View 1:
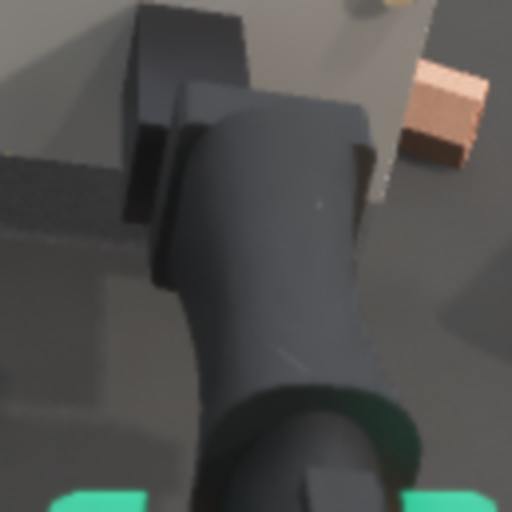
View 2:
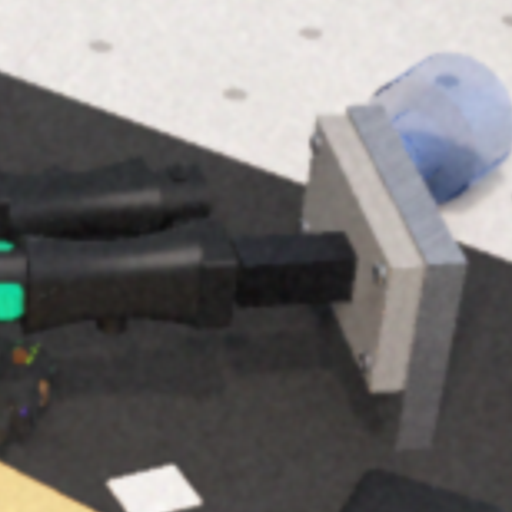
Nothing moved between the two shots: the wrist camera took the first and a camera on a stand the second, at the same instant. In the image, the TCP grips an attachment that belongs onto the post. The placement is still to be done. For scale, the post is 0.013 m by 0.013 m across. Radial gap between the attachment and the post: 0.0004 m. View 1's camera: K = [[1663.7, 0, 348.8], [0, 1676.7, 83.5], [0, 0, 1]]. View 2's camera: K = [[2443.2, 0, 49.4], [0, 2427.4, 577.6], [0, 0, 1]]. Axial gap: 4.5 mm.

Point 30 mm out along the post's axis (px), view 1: (198, 349)
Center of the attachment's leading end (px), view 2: (225, 273)
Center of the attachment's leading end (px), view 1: (256, 173)

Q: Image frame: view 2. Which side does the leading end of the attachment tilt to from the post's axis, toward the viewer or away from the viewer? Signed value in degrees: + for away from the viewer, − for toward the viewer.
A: 0
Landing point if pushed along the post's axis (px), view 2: (243, 271)
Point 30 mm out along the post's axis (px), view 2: (119, 279)

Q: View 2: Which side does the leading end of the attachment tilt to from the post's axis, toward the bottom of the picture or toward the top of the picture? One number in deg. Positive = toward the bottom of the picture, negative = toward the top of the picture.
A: 0

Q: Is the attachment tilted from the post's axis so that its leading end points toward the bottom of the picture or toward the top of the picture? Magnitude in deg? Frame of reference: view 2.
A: 0 degrees
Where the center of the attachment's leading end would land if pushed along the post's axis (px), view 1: (254, 152)
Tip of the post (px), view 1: (188, 180)

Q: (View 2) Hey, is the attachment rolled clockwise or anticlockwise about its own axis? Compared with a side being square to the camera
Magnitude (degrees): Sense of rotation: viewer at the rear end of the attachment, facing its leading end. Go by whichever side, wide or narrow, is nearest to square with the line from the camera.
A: 35 degrees clockwise

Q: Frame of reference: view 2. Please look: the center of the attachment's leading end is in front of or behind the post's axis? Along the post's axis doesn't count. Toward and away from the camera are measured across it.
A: In front

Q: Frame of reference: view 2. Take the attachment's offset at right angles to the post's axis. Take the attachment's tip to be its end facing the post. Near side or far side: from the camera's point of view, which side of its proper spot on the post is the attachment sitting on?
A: Near side
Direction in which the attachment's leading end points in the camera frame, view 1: [-0.12, -0.48, 0.87]
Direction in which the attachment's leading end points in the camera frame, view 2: [0.98, -0.08, 0.16]
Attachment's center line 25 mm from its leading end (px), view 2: (127, 278)
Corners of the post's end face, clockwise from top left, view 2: (231, 237), (243, 265), (238, 308), (227, 279)
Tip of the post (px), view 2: (235, 272)
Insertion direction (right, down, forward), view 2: [0.98, -0.08, 0.16]

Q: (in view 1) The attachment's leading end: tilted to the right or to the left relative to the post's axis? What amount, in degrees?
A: 0 degrees
